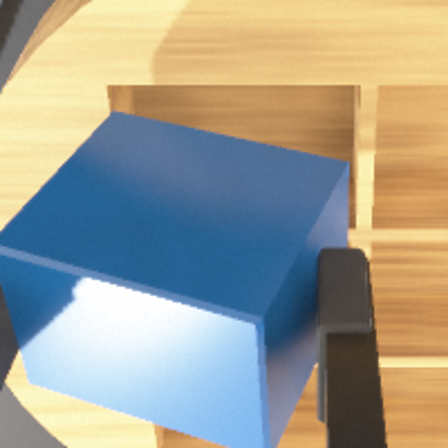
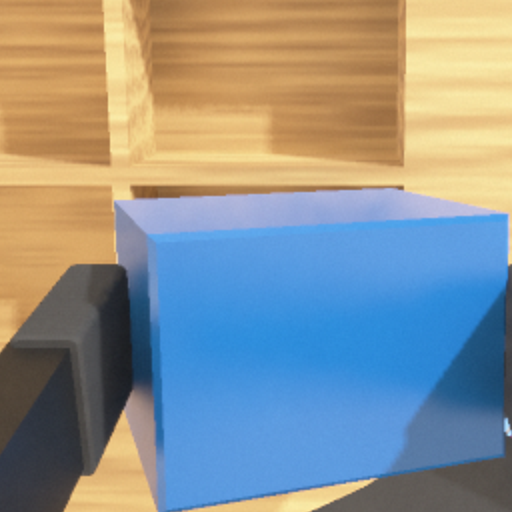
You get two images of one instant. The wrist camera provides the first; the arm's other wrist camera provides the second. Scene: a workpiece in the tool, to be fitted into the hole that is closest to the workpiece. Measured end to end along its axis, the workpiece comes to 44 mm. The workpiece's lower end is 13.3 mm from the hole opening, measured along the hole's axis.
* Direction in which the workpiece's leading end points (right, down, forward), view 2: [-0.35, -0.12, 0.93]
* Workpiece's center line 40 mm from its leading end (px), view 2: (336, 350)
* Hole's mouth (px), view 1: (237, 160)
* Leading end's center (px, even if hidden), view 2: (261, 292)
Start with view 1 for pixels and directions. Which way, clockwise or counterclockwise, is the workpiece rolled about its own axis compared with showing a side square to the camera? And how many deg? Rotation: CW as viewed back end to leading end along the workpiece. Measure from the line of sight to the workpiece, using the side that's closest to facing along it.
Counterclockwise, 28 degrees
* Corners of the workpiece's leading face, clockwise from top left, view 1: (120, 112), (345, 161), (344, 290), (139, 237)
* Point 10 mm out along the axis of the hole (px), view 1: (234, 188)
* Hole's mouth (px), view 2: (268, 281)
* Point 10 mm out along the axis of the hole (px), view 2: (264, 295)
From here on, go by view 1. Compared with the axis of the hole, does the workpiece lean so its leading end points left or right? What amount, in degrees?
Right, 20 degrees
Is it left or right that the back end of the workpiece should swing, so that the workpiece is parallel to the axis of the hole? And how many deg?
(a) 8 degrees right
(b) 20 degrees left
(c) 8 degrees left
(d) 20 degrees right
d
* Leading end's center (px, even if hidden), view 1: (233, 202)
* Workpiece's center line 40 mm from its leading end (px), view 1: (140, 341)
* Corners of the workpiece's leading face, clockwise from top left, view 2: (119, 205), (385, 192), (385, 369), (128, 400)
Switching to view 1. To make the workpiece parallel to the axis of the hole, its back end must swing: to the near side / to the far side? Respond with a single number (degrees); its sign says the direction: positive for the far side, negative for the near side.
-6
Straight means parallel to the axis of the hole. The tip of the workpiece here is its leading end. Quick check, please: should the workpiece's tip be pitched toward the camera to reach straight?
No
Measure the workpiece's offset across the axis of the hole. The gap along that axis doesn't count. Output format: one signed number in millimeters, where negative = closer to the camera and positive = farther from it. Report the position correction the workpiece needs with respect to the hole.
-1.3
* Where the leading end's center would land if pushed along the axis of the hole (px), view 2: (268, 275)
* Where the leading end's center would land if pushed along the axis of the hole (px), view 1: (238, 165)
